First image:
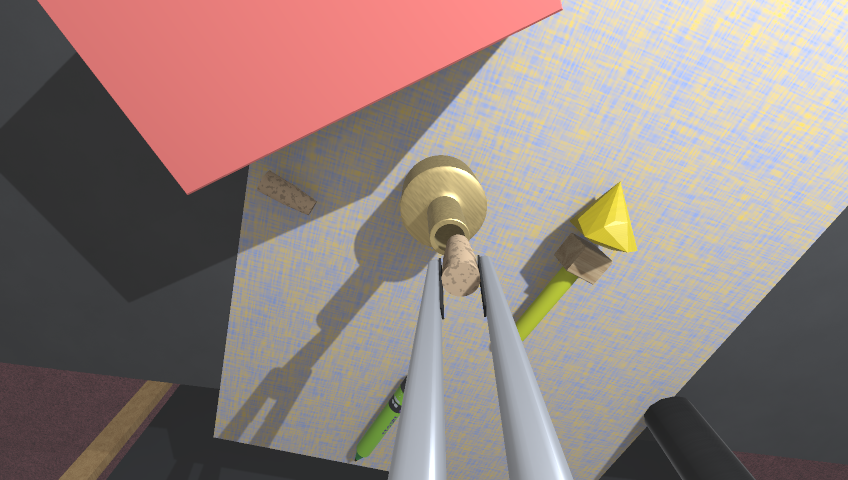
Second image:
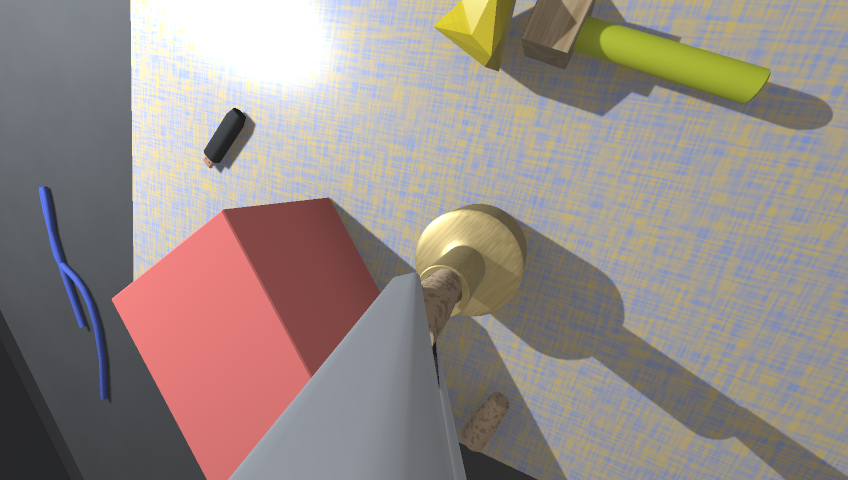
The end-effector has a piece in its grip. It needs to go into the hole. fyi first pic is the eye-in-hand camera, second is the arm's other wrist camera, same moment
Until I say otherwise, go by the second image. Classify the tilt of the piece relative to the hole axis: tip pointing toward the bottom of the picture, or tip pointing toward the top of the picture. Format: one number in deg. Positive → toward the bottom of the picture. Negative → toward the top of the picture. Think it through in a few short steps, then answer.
Tip at [446, 283]
10 mm back along its center line: [436, 295]
If it were straight, that would be at [437, 293]
The difference has a component of 2.6 px toward the bottom of the picture
At about 3.08 px/mm, that's 2.6 / 3.08 = 0.8 mm
Its rear end leans asin(0.8 / 10) = 5° that way, so its tip points toward the top of the picture
So: -5
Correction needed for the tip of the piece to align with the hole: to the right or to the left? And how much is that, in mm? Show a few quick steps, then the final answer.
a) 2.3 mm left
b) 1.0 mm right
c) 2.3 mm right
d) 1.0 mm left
Tip at [446, 283], hole at [441, 292]
Gap along the axis ≈ 2.1 mm
Pushed straight in, it lands at [448, 281]
Its miss has a component of 6.4 px to the right
Scale that way ≈ 2.82 px/mm
Offset = 6.4 / 2.82 = 2.3 mm
So: a
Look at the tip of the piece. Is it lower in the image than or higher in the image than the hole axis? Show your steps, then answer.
Tip at [446, 283], hole at [441, 292]
Gap along the axis ≈ 2.1 mm
Pushed straight in, it lands at [448, 281]
Its miss has a component of 11.2 px toward the top of the picture
Scale that way ≈ 2.78 px/mm
Offset = 11.2 / 2.78 = 4.0 mm
So: higher
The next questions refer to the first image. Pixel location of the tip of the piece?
[457, 245]
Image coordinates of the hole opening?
[449, 238]
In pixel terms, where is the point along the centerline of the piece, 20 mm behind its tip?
[459, 264]
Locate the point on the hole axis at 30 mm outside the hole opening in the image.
[456, 270]
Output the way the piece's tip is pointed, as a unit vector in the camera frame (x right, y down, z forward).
[0.07, -0.37, 0.93]
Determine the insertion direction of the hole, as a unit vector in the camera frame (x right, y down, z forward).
[-0.01, -0.42, 0.91]
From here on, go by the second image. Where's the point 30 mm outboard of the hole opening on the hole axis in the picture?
[409, 329]
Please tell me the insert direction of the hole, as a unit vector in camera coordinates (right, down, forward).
[0.34, -0.17, 0.92]
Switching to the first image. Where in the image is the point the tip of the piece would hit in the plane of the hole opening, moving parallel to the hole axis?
[457, 243]
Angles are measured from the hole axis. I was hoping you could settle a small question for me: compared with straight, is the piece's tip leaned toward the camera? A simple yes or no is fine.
No
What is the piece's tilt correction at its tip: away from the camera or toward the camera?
The tip needs 4° toward the camera.
